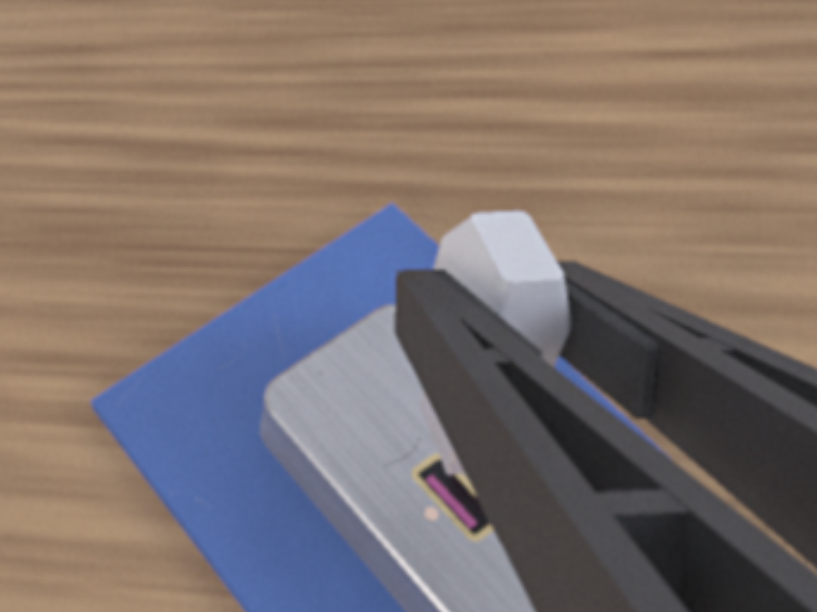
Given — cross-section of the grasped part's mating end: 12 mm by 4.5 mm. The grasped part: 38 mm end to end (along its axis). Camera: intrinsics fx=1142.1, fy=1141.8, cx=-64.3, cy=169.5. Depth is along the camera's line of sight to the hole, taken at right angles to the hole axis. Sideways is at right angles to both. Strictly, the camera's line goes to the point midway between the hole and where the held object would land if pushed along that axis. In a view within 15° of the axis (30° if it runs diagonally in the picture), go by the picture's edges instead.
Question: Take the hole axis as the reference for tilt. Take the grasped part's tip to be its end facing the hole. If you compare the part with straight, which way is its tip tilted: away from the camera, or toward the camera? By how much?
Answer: Toward the camera, 15 degrees
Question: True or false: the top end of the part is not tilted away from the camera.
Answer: False
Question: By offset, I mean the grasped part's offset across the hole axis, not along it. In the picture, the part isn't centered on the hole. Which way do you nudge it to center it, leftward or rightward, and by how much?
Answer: Rightward, 4.5 mm
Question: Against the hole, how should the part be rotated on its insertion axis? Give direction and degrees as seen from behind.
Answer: Anticlockwise 29°
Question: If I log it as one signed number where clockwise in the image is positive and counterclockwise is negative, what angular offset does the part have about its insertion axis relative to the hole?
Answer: 29°
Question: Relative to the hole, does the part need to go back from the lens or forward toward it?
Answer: Back from the lens, 5.0 mm.
